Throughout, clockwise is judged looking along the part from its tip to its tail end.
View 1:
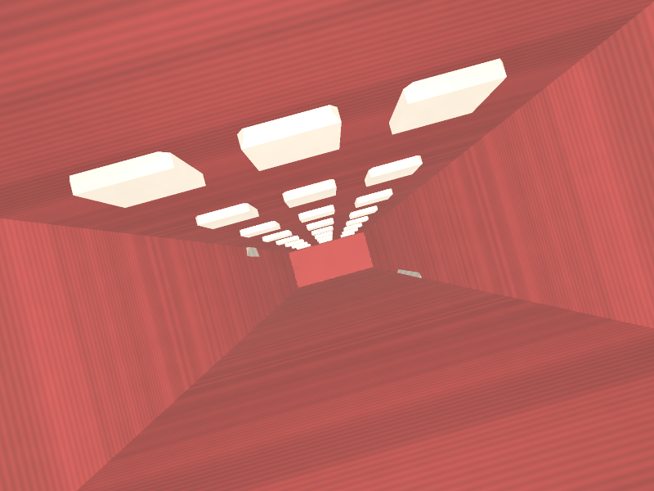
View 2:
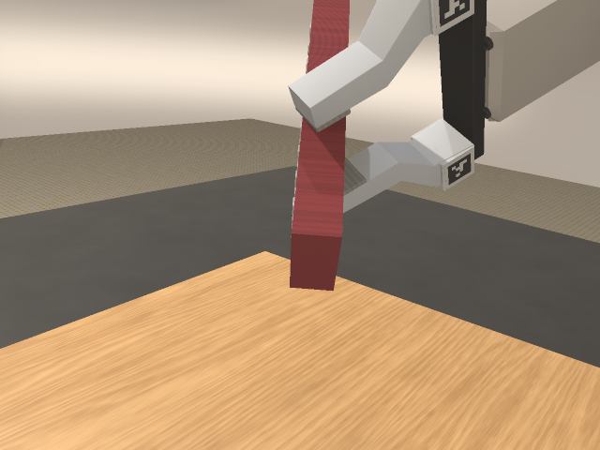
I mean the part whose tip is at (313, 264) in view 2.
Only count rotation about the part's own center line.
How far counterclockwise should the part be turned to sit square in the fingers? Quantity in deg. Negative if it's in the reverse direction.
15
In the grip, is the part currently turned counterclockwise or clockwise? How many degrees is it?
clockwise, 15°
